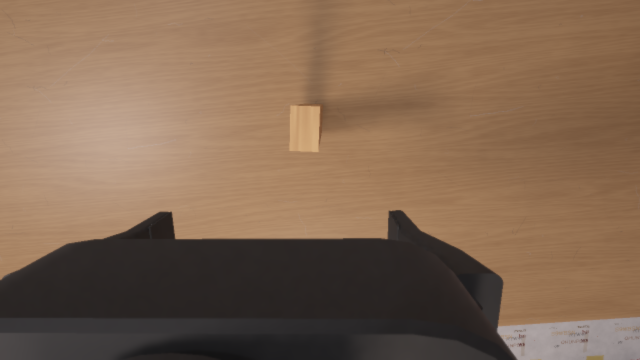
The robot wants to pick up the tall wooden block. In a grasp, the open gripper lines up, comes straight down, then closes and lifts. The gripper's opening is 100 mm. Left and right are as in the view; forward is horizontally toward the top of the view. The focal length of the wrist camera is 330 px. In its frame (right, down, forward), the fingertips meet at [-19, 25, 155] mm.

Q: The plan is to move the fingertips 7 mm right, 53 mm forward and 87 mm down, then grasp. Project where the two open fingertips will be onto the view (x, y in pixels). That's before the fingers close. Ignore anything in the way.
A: [233, 112] and [378, 111]

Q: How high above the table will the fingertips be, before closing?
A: 97 mm

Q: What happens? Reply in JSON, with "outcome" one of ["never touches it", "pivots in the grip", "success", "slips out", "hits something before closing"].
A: {"outcome": "success"}

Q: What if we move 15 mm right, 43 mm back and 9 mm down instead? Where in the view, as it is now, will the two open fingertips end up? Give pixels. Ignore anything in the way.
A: [219, 303] and [410, 304]

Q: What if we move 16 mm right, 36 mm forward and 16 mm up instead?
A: [187, 166] and [440, 164]

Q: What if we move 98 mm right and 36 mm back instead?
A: [379, 304] and [586, 304]

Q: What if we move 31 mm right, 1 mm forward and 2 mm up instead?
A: [237, 235] and [456, 234]

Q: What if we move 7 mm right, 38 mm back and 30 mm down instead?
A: [216, 274] and [387, 274]

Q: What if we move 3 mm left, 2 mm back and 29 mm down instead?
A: [192, 216] and [372, 215]

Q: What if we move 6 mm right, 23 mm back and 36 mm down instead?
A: [215, 247] and [384, 247]
